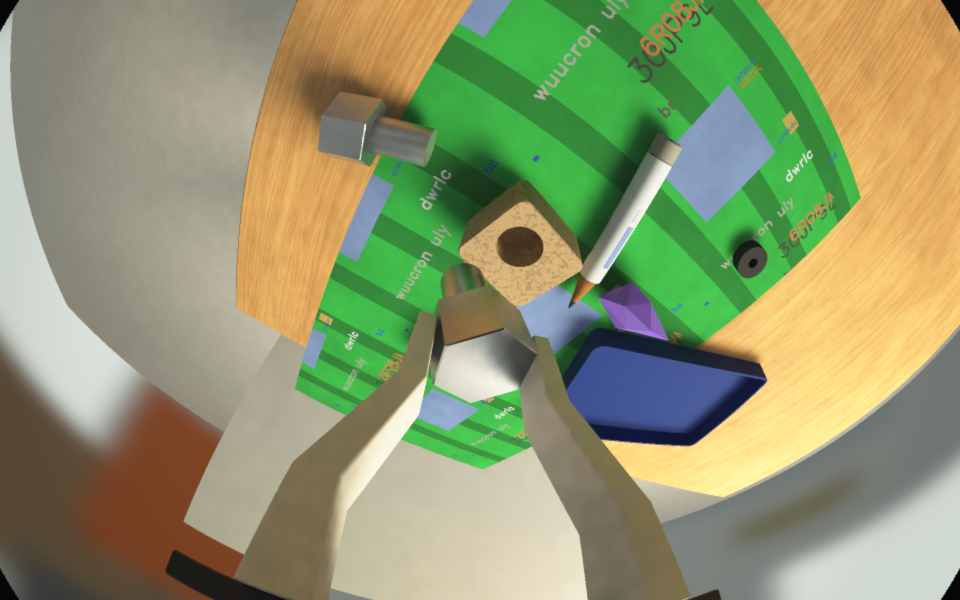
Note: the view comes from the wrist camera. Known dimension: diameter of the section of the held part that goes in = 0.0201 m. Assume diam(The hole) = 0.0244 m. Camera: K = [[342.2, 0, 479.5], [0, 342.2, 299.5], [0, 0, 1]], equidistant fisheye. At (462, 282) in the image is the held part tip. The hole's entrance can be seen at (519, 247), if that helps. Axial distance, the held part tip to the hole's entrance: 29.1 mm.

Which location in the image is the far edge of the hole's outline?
(516, 266)
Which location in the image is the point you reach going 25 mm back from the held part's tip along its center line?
(471, 317)
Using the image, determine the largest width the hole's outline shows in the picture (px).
48
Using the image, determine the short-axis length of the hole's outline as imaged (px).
40
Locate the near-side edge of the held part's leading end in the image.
(463, 263)
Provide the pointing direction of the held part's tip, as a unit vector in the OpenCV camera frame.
[-0.18, -0.59, 0.79]
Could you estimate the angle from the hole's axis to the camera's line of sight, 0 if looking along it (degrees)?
31
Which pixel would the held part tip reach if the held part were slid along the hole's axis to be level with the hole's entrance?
(471, 248)
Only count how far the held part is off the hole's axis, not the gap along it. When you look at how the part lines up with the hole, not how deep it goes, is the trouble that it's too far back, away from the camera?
Yes
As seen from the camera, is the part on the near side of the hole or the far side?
far
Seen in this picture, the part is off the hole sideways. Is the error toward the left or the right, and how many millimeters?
Toward the left, 24.8 mm
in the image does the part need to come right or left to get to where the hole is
right
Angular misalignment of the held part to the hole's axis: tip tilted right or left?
Left
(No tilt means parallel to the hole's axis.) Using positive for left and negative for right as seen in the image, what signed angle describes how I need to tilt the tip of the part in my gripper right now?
-17°
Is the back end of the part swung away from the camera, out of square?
No
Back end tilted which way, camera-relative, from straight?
Toward the camera.
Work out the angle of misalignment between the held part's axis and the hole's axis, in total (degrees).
18
